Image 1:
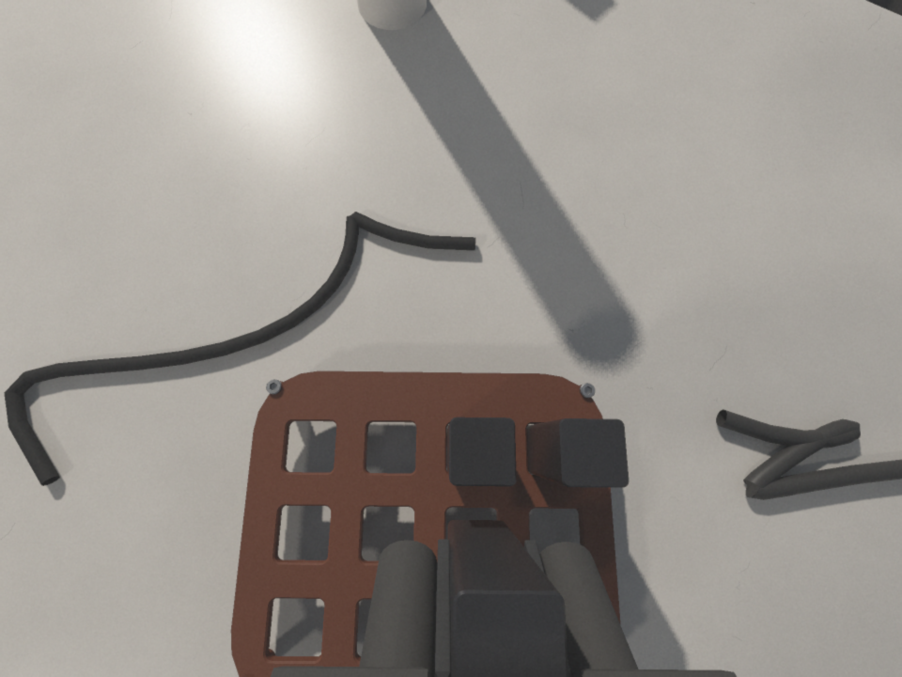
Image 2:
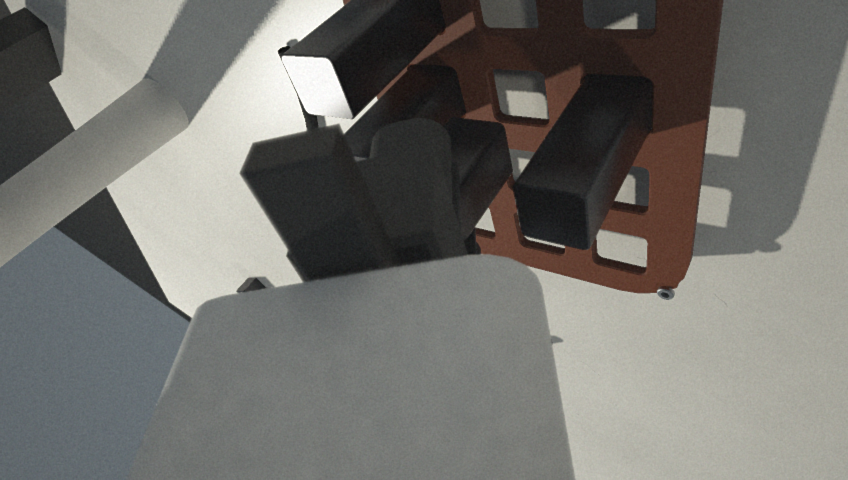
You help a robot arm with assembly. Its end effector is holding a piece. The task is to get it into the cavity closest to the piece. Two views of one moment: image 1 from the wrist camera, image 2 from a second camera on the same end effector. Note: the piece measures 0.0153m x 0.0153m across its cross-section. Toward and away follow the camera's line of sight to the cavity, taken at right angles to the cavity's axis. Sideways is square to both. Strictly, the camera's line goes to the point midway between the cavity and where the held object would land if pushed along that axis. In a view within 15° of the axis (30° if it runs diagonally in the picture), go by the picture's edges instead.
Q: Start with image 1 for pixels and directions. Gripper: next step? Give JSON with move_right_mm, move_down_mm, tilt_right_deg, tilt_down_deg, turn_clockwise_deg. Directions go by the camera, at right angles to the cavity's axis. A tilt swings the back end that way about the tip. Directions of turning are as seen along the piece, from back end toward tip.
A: {"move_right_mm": 0.0, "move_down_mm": 0.2, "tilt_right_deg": 0, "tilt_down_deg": 0, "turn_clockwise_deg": 0}
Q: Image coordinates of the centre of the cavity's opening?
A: (471, 535)
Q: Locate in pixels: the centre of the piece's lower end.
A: (477, 551)
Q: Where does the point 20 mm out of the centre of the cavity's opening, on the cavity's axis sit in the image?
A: (476, 552)
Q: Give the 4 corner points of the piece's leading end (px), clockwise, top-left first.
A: (447, 519), (506, 520), (507, 584), (447, 584)
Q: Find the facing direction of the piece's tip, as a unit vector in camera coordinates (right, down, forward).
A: [-0.01, 0.24, 0.97]
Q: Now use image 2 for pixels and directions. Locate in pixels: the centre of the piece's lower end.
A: (481, 145)
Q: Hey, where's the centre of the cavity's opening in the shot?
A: (518, 98)
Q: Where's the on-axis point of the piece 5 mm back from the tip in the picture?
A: (471, 157)
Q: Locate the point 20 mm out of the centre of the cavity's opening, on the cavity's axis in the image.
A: (483, 144)
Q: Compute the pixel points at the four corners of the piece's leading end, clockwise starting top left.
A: (447, 115), (504, 121), (514, 174), (461, 165)
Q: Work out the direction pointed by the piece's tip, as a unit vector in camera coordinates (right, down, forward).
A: [0.51, -0.69, 0.51]
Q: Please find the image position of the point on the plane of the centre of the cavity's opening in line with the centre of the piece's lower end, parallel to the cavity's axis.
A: (517, 98)
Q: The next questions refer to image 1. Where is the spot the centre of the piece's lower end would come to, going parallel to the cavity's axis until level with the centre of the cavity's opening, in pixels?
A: (471, 535)
